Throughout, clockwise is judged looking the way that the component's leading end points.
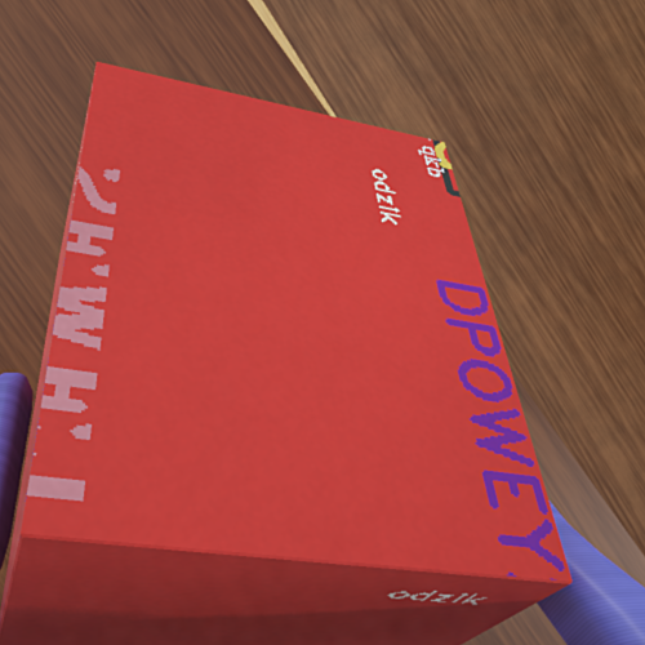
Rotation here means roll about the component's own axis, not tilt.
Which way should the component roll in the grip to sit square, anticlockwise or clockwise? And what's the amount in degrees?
18.1° anticlockwise

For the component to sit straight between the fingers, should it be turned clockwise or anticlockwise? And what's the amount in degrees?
18.1° anticlockwise
